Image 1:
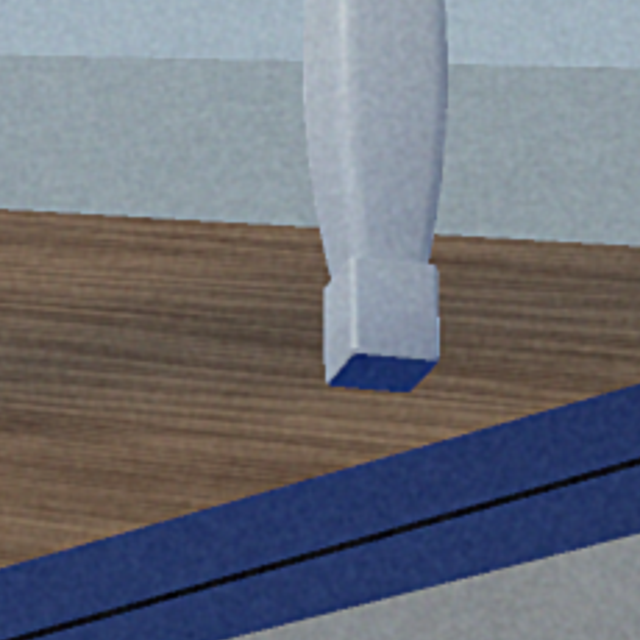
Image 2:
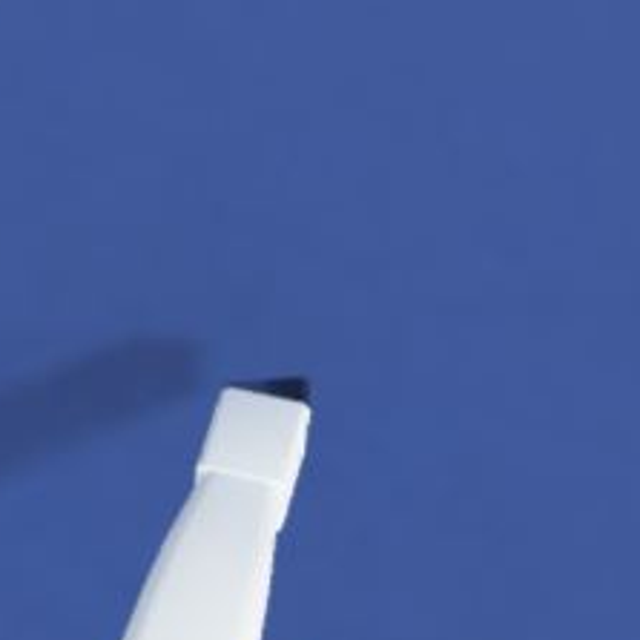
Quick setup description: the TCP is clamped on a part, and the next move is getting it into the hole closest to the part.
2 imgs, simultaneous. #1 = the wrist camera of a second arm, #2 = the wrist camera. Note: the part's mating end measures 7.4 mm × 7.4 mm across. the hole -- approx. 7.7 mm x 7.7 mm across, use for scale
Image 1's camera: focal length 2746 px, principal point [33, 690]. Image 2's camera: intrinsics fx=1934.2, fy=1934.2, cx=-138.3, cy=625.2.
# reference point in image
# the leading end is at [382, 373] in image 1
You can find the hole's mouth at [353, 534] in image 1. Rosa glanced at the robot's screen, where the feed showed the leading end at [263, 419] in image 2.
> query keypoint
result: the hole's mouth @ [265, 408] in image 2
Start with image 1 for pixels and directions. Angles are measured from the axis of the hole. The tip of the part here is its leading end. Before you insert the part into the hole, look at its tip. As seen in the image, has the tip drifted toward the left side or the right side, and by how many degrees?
The left side, 14 degrees
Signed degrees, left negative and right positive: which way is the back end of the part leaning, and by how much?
+14°
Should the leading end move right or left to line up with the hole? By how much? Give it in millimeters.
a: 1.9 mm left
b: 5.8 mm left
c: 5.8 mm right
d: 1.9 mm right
b
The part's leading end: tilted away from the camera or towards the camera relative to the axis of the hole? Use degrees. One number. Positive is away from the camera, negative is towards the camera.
-14
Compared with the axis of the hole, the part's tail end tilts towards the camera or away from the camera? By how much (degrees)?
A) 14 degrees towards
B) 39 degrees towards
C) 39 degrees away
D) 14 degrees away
D
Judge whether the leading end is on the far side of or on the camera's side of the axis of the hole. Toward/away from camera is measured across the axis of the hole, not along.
camera's side
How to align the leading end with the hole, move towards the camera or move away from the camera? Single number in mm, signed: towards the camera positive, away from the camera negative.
-8.9
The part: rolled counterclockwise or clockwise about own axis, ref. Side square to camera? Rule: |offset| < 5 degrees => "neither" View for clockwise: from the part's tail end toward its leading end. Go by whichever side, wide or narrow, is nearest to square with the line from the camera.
counterclockwise
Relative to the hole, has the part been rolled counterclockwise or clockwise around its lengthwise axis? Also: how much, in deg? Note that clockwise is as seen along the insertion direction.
clockwise, 3 degrees
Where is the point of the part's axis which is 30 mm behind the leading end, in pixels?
[373, 33]
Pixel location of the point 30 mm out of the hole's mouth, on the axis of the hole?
[254, 190]
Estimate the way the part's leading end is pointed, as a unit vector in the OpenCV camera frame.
[-0.01, 0.96, -0.27]
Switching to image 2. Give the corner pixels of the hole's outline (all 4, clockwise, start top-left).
[223, 382], [310, 376], [306, 433], [222, 439]
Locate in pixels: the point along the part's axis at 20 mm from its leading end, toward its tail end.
[201, 619]
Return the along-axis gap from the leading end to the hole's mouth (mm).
10.9 mm
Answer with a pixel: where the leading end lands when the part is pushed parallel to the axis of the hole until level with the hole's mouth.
[253, 327]
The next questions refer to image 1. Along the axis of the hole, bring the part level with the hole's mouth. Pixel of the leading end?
[420, 505]
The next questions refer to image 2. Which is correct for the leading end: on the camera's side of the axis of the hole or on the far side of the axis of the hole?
camera's side
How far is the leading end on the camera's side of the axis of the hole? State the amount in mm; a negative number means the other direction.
10.6
